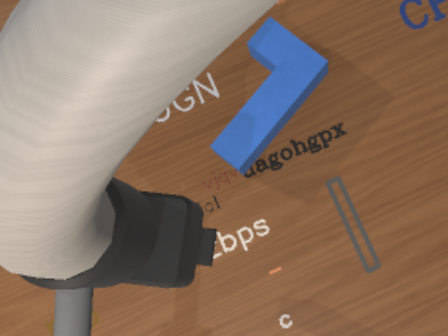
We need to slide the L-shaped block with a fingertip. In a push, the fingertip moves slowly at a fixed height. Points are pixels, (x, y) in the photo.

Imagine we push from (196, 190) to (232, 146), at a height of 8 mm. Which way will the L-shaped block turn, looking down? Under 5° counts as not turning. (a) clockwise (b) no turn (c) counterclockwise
b
